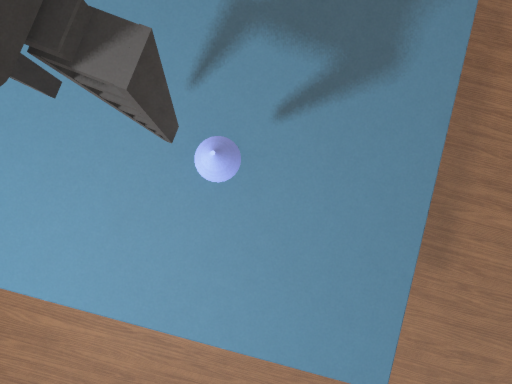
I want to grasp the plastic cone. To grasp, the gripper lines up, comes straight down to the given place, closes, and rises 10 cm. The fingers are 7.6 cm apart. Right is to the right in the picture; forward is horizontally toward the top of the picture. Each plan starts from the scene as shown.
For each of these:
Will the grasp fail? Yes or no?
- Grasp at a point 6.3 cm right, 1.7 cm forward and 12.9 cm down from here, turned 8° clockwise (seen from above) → Yes
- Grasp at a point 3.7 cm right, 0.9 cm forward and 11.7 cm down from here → Yes
